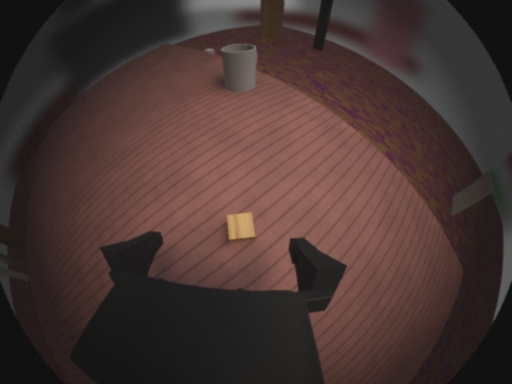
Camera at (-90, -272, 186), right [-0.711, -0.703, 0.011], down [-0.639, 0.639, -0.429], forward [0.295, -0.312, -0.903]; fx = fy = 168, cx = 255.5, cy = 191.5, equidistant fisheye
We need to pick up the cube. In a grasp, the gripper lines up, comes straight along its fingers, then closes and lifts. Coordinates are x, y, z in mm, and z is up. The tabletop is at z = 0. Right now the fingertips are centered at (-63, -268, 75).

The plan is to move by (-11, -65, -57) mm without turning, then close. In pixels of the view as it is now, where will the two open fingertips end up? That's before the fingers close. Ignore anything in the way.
(241, 214) and (323, 213)

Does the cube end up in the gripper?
No.
